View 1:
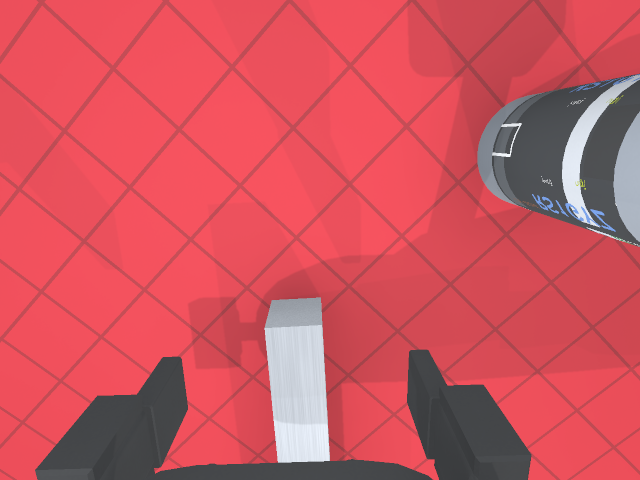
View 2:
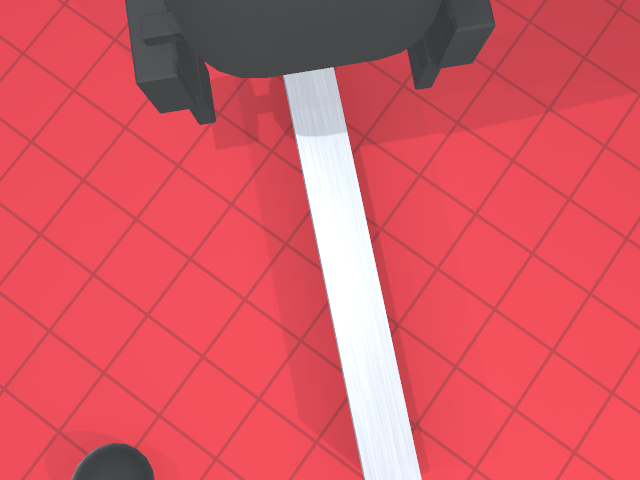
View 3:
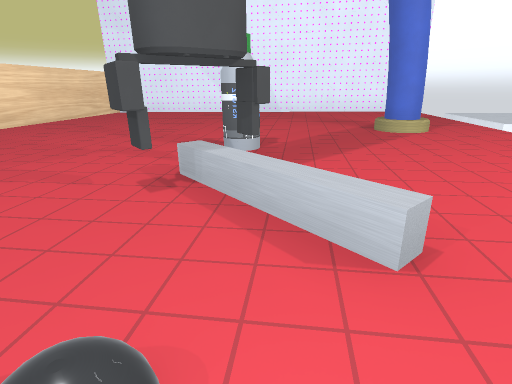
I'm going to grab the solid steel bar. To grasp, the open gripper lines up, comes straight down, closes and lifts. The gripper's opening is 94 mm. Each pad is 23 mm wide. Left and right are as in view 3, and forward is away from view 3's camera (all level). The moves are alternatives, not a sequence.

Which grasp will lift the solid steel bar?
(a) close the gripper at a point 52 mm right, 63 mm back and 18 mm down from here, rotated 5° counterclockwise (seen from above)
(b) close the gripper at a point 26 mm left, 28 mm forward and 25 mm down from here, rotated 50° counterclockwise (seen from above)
(a)

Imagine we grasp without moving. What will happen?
The fingers miss it, and close on air.

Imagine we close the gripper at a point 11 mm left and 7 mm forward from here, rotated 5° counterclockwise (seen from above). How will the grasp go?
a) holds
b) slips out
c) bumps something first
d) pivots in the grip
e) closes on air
e

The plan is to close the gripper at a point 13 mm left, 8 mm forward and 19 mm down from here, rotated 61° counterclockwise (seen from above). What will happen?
It slips out as the fingers close.

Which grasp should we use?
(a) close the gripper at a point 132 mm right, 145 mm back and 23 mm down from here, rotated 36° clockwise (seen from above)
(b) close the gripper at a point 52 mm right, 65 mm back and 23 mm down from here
(b)

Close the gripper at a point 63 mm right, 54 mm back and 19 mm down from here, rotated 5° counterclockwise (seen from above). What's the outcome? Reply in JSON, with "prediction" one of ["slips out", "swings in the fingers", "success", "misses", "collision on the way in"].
{"prediction": "success"}

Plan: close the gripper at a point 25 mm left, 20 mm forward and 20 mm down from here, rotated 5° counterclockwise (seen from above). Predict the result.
It swings in the fingers, since they grip too far from its center of mass.
